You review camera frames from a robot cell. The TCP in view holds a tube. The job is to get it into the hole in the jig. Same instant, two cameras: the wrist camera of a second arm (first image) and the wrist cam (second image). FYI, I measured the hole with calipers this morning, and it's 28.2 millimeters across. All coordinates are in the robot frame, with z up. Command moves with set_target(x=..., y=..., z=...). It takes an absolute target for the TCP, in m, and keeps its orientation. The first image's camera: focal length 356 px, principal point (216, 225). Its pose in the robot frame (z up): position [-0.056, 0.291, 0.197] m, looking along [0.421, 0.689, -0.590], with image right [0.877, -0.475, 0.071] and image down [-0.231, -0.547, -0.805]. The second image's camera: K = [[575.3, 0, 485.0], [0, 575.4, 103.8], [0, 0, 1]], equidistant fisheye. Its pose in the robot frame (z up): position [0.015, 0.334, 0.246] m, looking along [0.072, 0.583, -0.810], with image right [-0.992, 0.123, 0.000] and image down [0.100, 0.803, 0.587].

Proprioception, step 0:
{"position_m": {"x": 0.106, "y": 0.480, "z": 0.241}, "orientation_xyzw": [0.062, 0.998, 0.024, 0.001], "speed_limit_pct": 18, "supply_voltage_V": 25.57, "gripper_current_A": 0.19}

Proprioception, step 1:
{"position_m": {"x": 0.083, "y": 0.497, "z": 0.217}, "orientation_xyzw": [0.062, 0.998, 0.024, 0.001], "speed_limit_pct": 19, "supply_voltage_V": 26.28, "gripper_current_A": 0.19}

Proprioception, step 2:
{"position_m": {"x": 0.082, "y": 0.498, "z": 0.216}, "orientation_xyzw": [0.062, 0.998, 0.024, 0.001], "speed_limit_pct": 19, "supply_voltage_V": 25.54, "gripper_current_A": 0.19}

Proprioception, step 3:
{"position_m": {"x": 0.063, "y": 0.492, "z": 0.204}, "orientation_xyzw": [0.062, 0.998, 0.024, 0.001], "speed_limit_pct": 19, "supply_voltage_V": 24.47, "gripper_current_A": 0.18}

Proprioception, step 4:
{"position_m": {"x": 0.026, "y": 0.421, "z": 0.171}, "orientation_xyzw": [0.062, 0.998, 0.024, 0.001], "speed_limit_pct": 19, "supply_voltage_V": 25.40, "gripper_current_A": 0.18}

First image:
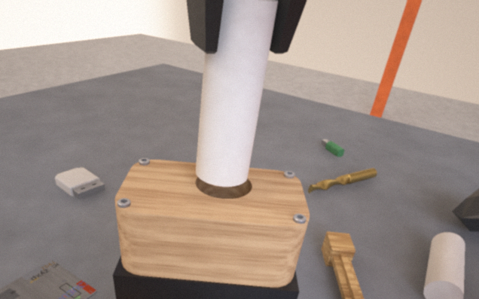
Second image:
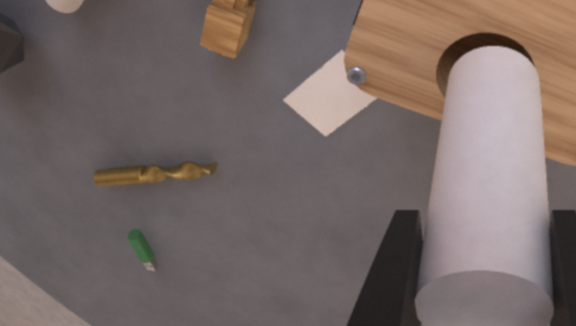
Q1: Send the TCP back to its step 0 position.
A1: set_target(x=0.106, y=0.480, z=0.241)
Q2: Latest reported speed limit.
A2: 19%
